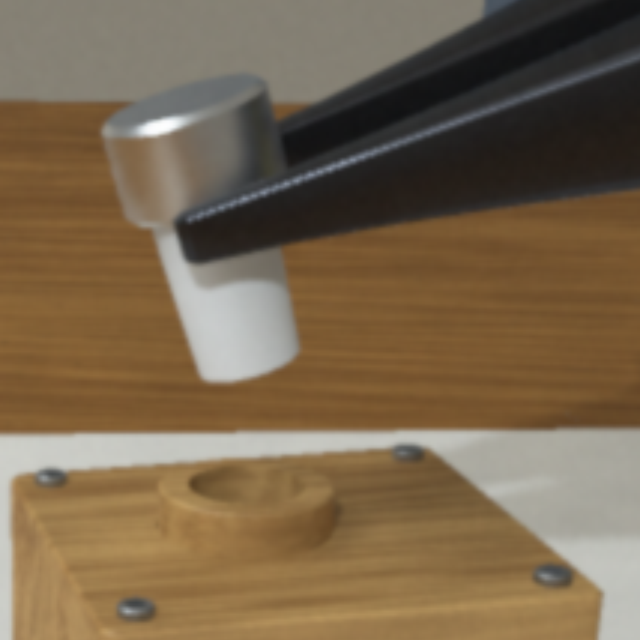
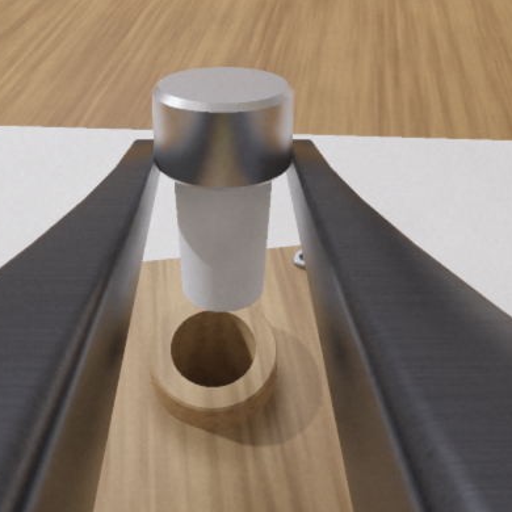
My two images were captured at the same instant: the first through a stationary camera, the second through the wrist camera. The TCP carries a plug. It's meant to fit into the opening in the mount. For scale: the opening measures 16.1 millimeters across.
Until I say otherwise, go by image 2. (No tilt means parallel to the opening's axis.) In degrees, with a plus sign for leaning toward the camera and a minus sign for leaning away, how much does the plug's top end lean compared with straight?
-17°

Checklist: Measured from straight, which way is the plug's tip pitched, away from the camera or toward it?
The tip is pitched 17° toward the camera.

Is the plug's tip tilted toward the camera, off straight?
Yes.

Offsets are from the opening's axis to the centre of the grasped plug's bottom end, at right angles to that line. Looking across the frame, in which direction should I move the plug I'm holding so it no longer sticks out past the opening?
To the left.
